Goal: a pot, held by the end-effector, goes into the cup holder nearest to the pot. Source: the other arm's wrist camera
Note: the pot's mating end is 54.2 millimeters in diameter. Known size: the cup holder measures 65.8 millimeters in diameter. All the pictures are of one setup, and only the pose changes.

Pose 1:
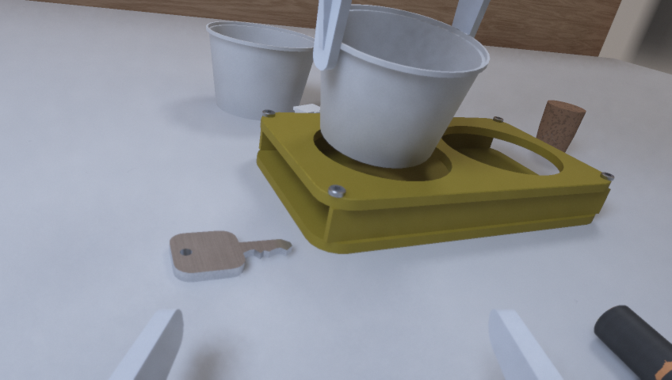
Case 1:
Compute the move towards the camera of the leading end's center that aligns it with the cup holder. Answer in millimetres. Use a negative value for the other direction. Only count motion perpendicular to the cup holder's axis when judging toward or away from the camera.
4

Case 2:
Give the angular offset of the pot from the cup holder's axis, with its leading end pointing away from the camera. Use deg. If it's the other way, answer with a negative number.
10

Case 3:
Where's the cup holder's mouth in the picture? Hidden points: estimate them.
[382, 149]

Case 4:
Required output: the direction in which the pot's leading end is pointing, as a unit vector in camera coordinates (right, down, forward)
[-0.18, 0.78, 0.59]

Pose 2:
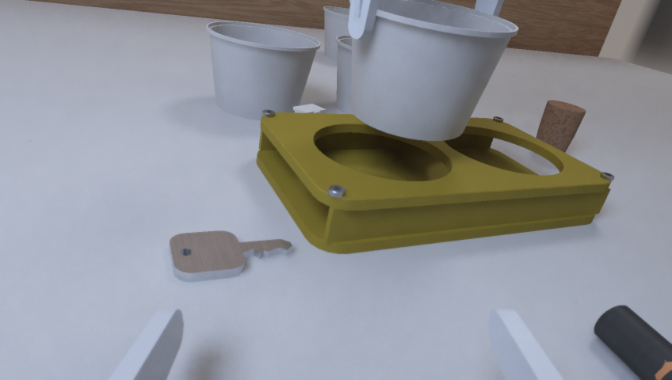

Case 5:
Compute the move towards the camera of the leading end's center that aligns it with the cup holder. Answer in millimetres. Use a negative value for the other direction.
12

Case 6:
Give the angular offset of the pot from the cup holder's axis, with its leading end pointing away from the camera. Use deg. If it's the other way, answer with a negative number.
3

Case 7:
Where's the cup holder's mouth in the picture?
[382, 149]

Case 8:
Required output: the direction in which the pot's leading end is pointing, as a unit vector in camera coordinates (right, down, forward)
[-0.16, 0.86, 0.49]

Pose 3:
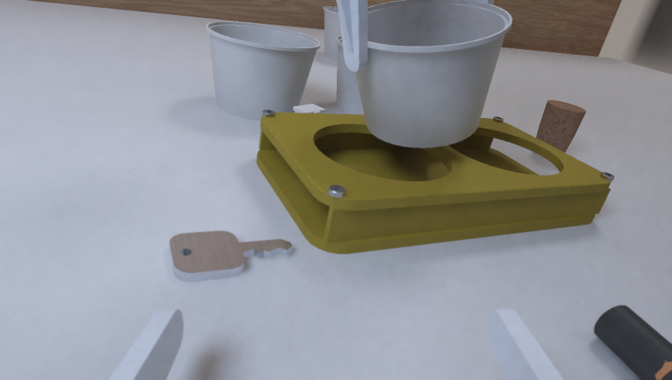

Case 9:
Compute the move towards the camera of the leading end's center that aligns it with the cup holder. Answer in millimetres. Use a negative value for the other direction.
20

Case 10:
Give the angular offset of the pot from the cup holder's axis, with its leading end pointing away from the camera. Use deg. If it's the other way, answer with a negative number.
12

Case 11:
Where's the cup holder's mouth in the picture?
[382, 149]

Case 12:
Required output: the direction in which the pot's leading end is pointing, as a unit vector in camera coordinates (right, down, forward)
[0.08, 0.81, 0.58]

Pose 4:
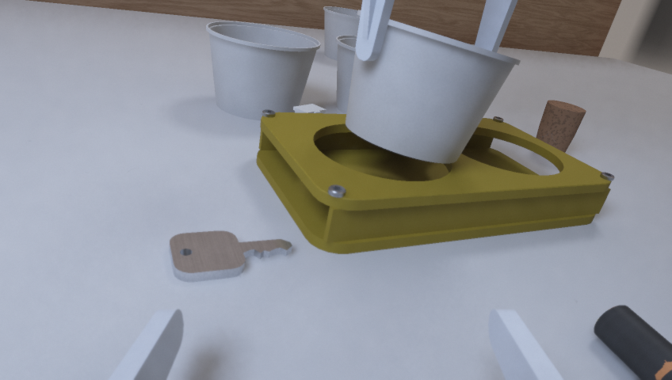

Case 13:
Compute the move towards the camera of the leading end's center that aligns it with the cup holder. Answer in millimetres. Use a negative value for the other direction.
2

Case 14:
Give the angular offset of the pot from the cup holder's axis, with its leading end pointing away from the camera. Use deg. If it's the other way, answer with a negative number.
-6

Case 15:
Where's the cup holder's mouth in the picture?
[382, 149]

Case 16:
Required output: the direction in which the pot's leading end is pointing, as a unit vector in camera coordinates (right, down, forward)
[-0.28, 0.89, 0.35]

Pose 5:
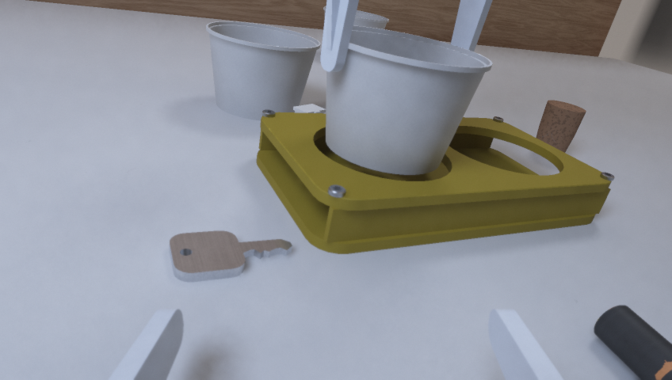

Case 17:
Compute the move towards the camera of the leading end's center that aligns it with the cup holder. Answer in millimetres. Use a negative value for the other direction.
0

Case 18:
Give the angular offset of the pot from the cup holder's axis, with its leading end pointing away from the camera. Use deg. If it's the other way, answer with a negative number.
0

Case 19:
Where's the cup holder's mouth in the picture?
[382, 149]

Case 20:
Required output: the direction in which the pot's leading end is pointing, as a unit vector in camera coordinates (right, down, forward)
[-0.17, 0.88, 0.44]

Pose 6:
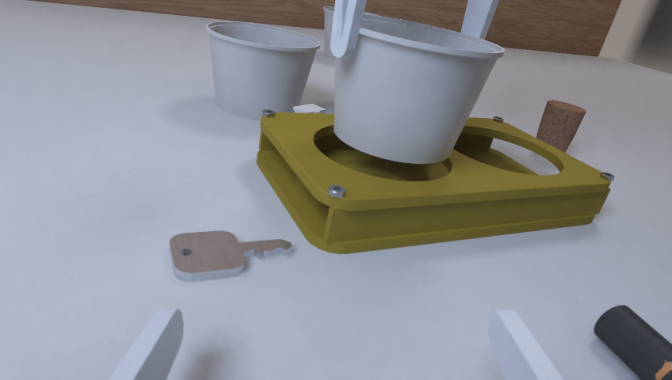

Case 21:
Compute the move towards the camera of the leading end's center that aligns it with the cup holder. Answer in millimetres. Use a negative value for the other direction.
-1

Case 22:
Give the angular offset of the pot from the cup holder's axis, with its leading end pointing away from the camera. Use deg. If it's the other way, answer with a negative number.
0

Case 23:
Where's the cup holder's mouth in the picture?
[382, 149]

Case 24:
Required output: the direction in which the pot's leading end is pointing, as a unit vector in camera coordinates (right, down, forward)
[-0.17, 0.88, 0.44]

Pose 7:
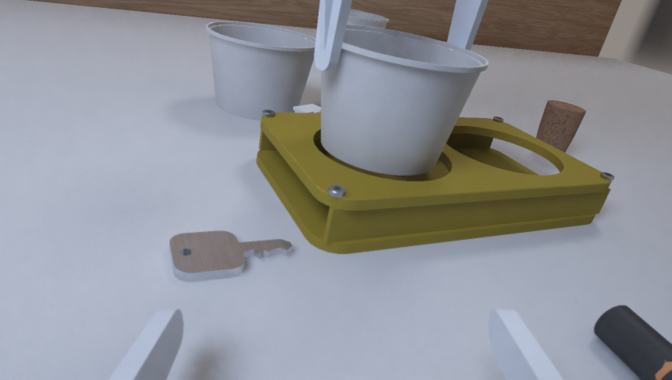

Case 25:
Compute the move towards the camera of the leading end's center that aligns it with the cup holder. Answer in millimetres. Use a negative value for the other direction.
-2

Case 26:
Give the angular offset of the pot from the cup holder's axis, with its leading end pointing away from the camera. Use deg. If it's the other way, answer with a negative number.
0

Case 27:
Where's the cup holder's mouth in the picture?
[382, 149]

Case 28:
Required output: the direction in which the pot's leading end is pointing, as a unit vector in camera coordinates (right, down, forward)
[-0.17, 0.88, 0.45]

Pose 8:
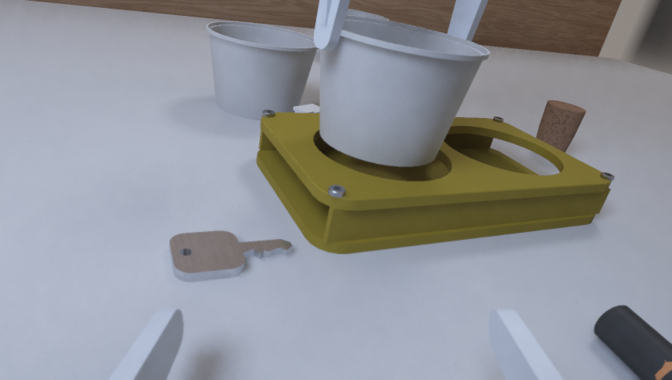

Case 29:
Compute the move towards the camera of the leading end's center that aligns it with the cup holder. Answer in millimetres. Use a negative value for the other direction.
-3

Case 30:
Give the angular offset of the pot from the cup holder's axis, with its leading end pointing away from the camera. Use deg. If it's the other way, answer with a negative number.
0

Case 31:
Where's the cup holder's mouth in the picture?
[382, 149]

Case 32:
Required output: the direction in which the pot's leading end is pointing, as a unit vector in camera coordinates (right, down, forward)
[-0.18, 0.88, 0.44]
